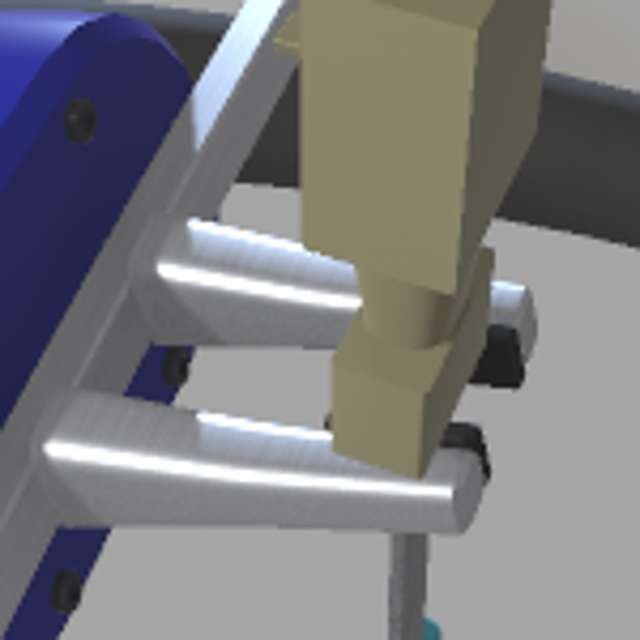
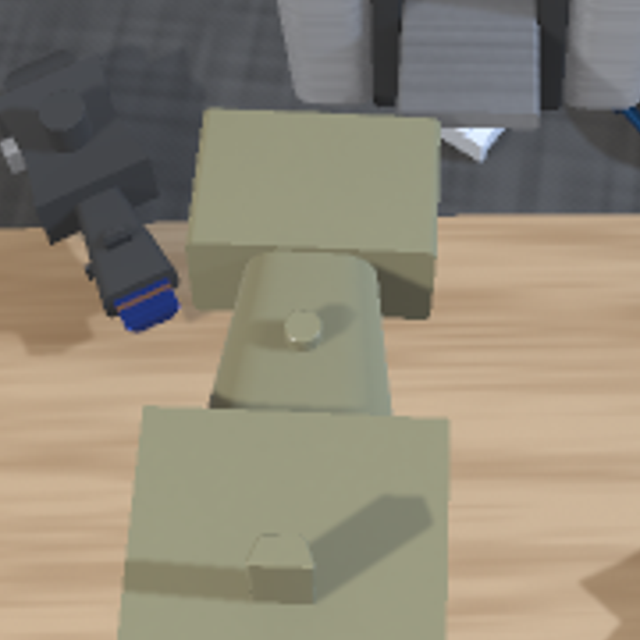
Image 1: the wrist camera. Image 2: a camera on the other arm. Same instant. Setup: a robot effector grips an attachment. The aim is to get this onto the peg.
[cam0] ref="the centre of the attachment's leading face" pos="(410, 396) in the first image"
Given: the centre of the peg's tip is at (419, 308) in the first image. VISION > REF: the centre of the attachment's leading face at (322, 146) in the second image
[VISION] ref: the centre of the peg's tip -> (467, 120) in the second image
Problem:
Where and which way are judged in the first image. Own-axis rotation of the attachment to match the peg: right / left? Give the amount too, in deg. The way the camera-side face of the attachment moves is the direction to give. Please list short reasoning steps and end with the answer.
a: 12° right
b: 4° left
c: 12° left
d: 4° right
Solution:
Across its leading end, its midline runs from (365, 381) to (455, 410)
Matched to the peg, that would run from (364, 384) to (456, 408)
So it's rolled about 4° left
=> d
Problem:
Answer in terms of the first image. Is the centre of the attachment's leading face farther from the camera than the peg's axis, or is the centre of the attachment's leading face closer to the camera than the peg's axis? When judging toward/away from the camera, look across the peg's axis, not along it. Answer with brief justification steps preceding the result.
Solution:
The first image: leading end at (410, 396), peg at (419, 308)
The second image: leading end at (322, 146), peg at (467, 120)
Let g be the gap along the axis, d the offset away from the first image's camera, and s the offset to the right in the first image
s ≈ -0.6 mm
In the first image it looks -8.0 mm out along the axis: 0.66 g + 0.75 d = -8.0
In the second image it looks 2.1 mm out along the axis: 0.76 g - 0.17 d + 0.63 s = 2.1
Solving: g = 0.7 mm, d = -11.3 mm
=> closer
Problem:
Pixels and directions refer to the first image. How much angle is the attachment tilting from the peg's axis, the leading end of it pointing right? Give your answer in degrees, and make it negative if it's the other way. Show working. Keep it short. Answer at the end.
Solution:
Leading end at (410, 396)
30 mm back along its center line: (424, 157)
If it were straight, that would be at (419, 156)
The difference has a component of 5.7 px right
At about 12.78 px/mm, that's 5.7 / 12.78 = 0.4 mm
Its tail end leans asin(0.4 / 30) = 1° that way, so its leading end points left
=> -1
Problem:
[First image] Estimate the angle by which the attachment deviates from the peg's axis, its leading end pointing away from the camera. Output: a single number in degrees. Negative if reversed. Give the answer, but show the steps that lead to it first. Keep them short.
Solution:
Leading end at (410, 396)
30 mm back along its center line: (424, 157)
If it were straight, that would be at (419, 156)
The difference has a component of 1.2 px closer to the camera
At about 8.81 px/mm, that's 1.2 / 8.81 = 0.1 mm
Its tail end leans asin(0.1 / 30) = 0° that way
=> 0
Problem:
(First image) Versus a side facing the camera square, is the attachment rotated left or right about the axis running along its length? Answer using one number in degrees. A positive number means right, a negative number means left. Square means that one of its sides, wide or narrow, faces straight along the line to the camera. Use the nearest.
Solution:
-18
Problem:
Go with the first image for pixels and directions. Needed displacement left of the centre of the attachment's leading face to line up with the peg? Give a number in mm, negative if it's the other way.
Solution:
-0.6
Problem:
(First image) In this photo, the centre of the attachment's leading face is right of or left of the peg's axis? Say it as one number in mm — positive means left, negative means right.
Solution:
+0.6
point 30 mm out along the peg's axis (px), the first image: (430, 69)
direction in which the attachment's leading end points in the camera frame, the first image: [-0.06, 0.60, 0.80]
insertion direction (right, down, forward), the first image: [-0.05, 0.61, 0.79]
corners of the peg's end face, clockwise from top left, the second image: (396, 111), (539, 113), (538, 129), (396, 127)
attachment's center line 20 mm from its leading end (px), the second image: (304, 372)
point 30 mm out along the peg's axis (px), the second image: (461, 475)
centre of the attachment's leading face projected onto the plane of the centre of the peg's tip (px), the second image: (322, 139)
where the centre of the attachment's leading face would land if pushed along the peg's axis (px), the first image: (409, 401)
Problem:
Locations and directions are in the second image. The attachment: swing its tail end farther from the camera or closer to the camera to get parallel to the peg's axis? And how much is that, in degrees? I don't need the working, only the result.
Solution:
1° closer
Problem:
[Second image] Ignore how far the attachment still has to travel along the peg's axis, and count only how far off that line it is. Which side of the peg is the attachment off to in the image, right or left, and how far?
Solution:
Left, 10.9 mm
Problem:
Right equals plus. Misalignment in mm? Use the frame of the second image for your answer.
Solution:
-10.9 mm
